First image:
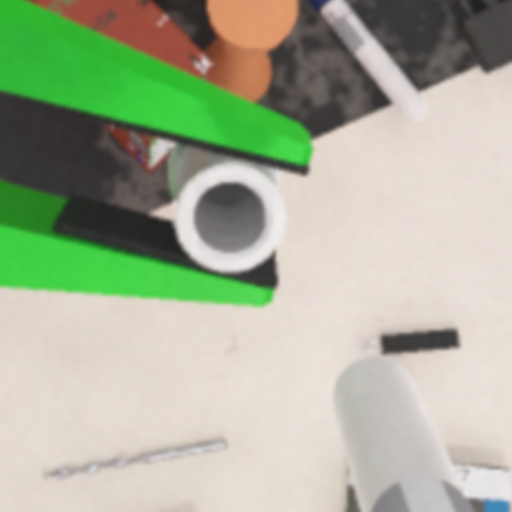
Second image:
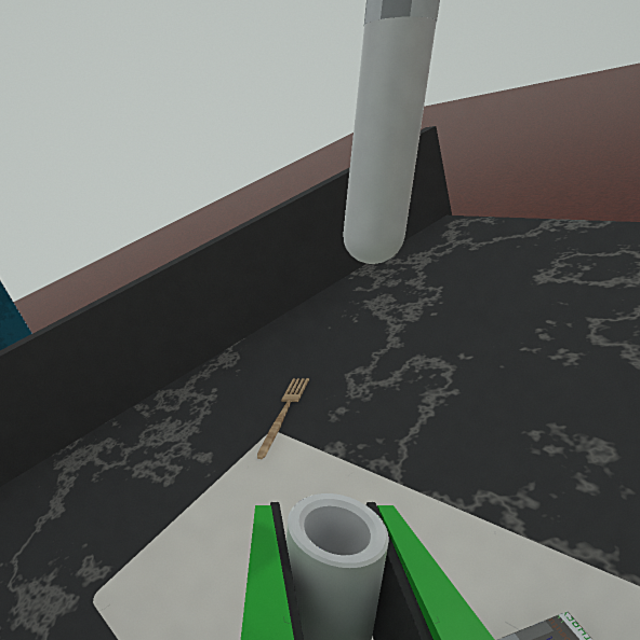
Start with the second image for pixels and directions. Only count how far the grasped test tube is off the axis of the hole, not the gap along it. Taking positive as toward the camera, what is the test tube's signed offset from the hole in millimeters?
-15.6 mm
